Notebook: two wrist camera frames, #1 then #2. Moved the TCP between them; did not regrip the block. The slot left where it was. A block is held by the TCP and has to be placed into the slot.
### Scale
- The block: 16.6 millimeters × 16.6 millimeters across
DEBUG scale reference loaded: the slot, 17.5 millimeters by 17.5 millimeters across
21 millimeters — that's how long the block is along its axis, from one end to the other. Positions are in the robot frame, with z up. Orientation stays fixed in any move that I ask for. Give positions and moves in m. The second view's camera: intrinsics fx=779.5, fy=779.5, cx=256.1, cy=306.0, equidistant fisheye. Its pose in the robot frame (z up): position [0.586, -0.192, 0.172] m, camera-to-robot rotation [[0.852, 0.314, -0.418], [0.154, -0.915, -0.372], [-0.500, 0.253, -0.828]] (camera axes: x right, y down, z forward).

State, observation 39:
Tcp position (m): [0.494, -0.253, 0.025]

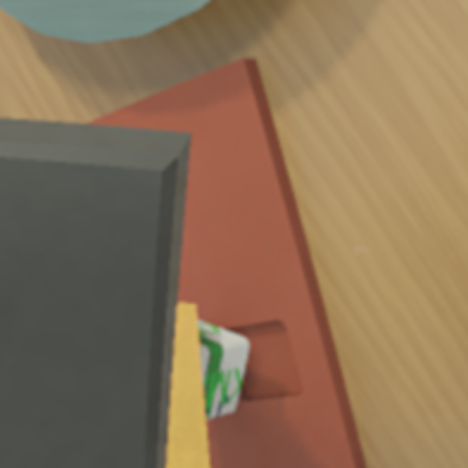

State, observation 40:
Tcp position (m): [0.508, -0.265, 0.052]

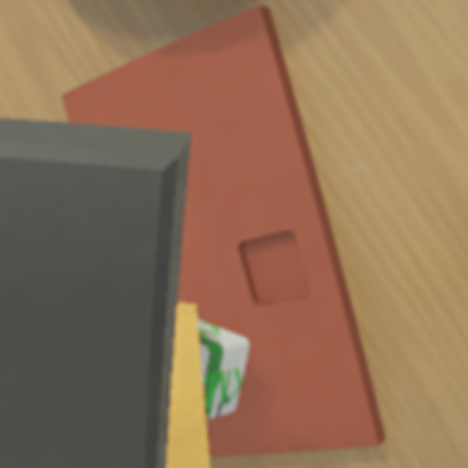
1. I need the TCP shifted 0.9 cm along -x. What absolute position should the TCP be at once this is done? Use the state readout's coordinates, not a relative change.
[0.499, -0.265, 0.052]
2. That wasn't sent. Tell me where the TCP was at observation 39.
[0.494, -0.253, 0.025]
